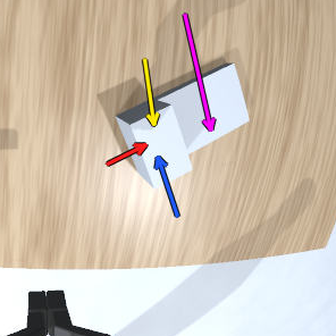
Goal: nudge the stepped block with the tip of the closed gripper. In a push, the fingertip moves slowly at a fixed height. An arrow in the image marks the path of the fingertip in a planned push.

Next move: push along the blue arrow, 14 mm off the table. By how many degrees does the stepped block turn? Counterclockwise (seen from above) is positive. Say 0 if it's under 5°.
-19
